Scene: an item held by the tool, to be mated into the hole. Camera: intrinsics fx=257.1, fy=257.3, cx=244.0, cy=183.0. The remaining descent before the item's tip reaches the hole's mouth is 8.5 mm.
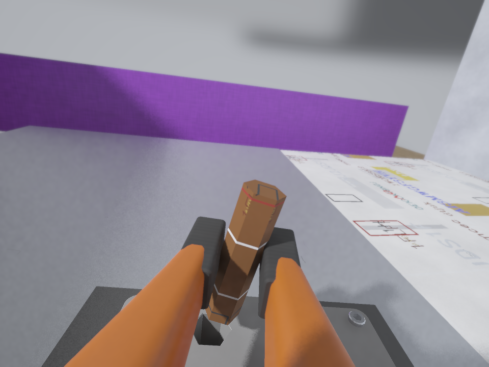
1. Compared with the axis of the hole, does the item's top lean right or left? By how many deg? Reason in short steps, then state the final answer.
Leading end at (220, 308)
30 mm back along its center line: (249, 231)
If it were straight, that would be at (230, 227)
The difference has a component of 19.6 px right
At about 3.58 px/mm, that's 19.6 / 3.58 = 5.5 mm
Its top leans asin(5.5 / 30) = 11° that way, so its leading end points left
Answer: Right, 11°
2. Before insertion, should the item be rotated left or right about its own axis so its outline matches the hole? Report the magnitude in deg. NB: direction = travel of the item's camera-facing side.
Right, 6°
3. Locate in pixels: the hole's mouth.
(211, 328)
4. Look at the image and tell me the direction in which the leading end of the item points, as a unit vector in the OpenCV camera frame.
[-0.30, 0.89, 0.34]
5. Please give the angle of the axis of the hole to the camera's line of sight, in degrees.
39°
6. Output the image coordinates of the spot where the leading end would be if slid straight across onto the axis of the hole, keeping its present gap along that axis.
(213, 308)
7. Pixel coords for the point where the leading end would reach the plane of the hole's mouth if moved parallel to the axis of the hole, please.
(218, 328)
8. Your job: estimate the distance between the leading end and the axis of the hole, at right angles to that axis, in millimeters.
2.5 mm
